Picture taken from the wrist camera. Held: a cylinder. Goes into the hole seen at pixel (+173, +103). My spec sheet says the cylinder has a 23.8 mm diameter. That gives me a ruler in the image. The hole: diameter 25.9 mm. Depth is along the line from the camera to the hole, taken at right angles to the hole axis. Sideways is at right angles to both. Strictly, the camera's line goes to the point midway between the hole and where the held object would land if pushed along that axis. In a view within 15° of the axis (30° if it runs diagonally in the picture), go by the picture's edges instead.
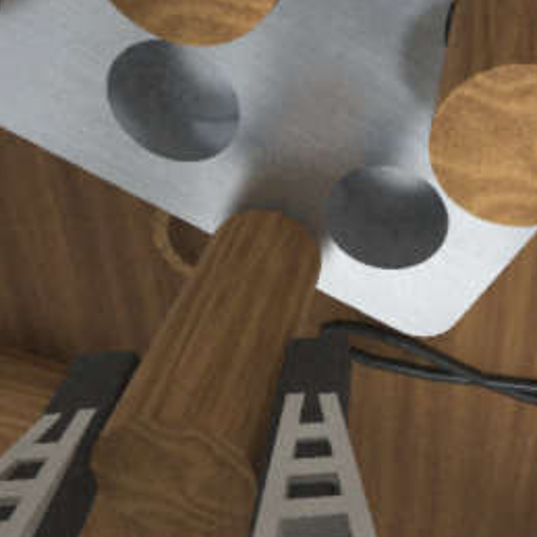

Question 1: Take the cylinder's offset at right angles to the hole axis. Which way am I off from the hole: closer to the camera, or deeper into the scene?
Deeper into the scene.

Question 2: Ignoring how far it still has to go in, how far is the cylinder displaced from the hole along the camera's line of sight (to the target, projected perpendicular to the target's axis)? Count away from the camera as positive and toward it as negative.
+20 mm

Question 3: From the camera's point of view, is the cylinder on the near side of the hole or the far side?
The far side.

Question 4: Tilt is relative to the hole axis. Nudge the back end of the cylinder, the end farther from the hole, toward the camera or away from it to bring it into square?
Away from it

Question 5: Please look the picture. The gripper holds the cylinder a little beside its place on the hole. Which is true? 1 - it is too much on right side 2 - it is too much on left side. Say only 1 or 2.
1

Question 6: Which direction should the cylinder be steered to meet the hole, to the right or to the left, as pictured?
It should be steered to the left.
